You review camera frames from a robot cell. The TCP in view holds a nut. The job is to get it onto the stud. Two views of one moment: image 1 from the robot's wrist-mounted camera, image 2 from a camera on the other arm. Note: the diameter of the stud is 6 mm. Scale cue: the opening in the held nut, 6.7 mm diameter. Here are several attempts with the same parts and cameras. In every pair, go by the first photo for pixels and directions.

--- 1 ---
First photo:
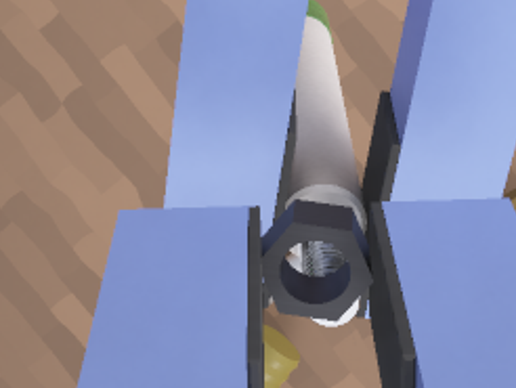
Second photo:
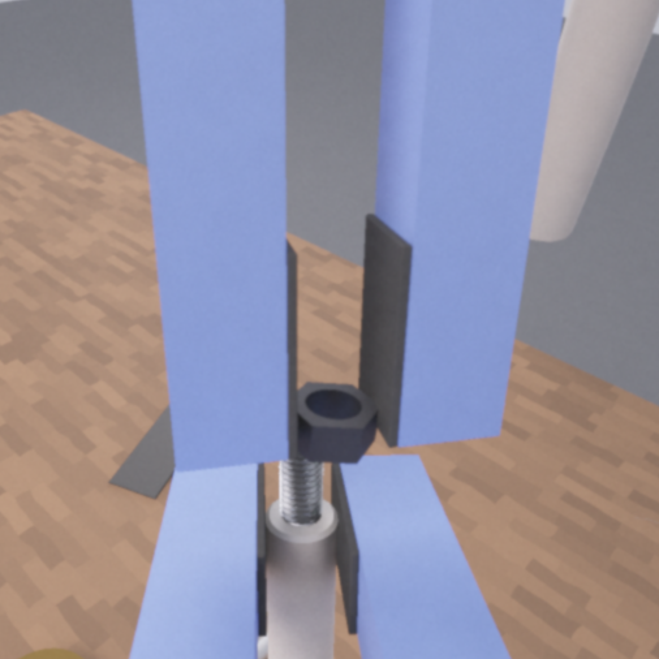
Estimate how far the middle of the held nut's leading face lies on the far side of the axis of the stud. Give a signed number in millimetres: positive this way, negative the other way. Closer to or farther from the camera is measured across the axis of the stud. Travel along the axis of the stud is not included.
-7.9
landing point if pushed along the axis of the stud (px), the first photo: [315, 236]

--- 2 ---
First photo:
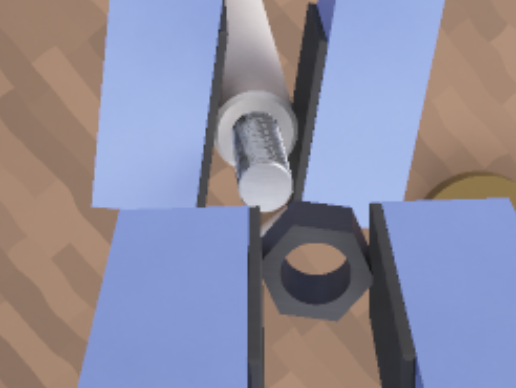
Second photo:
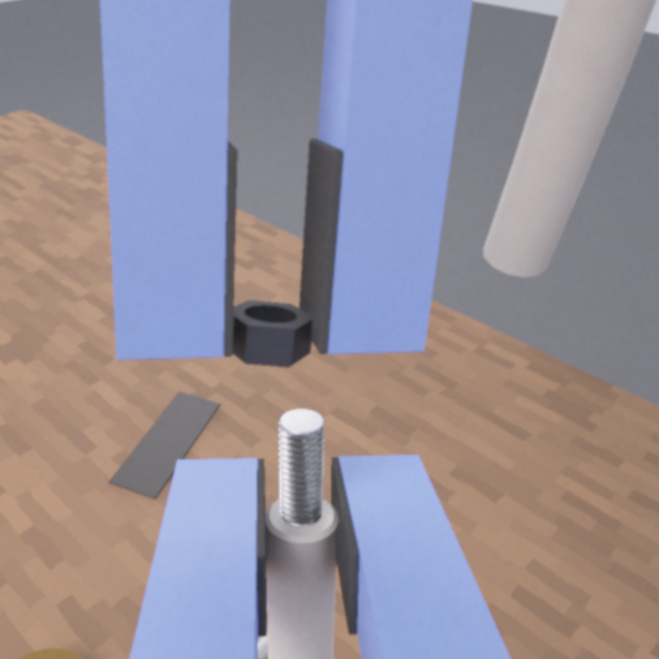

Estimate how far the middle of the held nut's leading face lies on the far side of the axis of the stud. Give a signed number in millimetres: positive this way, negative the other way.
2.7
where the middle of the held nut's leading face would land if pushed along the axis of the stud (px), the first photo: [305, 203]
